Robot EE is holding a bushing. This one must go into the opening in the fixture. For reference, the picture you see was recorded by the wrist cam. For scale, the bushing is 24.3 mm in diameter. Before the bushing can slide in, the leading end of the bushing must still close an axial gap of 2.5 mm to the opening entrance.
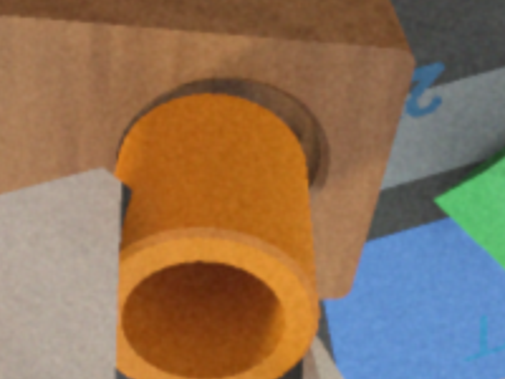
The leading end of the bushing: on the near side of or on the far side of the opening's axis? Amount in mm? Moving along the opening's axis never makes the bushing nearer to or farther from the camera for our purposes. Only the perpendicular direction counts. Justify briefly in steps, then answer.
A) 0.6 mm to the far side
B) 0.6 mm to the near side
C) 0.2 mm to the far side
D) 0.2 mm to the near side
Leading end at [212, 176], opening at [224, 167]
Gap along the axis ≈ 2.5 mm
Pushed straight in, it lands at [211, 164]
Its miss has a component of 3.8 px to the near side
Scale that way ≈ 5.99 px/mm
Offset = 3.8 / 5.99 = 0.6 mm
Answer: B
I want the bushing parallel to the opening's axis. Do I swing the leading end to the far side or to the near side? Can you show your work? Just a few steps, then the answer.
If it were straight, the bushing would be seen about 39° from end-on
It's seen about 35° from end-on
Its tail end leans 39 - 35 = 4° to the near side, so its leading end points to the far side
Answer: near side
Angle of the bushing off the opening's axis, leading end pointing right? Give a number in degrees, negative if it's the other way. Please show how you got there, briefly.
Leading end at [212, 176]
20 mm back along its center line: [206, 278]
If it were straight, that would be at [221, 288]
The difference has a component of 13.8 px left
At about 9.03 px/mm, that's 13.8 / 9.03 = 1.5 mm
Its tail end leans asin(1.5 / 20) = 4° that way, so its leading end points right
Answer: 4
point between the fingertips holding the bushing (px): [201, 268]
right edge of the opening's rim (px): [321, 159]
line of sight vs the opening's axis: 38°
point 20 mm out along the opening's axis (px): [234, 275]
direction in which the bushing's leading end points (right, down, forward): [-0.05, -0.59, 0.81]
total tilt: 6°
